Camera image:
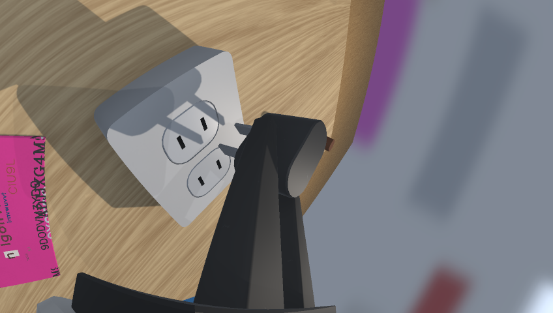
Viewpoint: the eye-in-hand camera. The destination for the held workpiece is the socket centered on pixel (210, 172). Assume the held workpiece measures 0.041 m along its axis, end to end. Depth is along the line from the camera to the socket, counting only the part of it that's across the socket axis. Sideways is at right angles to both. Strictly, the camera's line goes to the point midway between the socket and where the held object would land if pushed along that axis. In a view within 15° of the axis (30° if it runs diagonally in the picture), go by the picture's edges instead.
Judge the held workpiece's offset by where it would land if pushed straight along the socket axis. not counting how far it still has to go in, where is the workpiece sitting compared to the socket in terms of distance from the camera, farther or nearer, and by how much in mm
nearer, 8.1 mm
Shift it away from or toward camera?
Away
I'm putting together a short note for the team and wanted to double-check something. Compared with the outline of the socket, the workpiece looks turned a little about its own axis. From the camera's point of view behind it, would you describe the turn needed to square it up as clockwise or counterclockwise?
Clockwise
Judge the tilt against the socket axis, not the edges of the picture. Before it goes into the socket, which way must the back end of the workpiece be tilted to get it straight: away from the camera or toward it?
The back end must be tilted 12° away from the camera.
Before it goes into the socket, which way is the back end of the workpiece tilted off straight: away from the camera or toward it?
The back end is tilted 12° toward the camera.
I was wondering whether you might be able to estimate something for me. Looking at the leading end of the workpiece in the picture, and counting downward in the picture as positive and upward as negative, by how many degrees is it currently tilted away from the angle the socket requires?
+10°
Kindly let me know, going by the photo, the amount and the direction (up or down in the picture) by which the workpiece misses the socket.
Up, 18.9 mm
